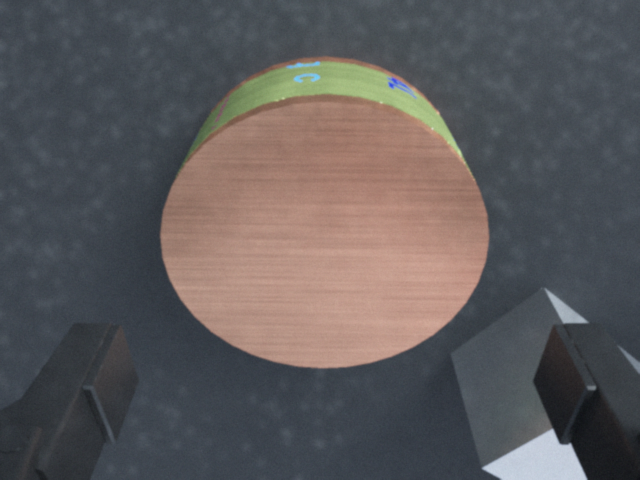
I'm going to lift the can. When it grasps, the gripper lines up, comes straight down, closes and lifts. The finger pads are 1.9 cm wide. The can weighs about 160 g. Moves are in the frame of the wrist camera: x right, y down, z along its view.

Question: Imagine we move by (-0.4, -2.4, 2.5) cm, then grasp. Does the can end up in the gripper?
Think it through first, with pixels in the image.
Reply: Open fingertips: (151, 246) and (489, 246)
Their height above the table: 2.7 cm
Way in: clear.
The fingers overlap it by 0.8 cm from their tips.
Width at the pads: 8.4 cm
Once gripped, the pads press on it head-on.
Weight: about 160 g
Center of mass: (324, 222), 0.2 cm horizontally from the middle of where it's gripped
The pads can hold that.
Answer: Yes.
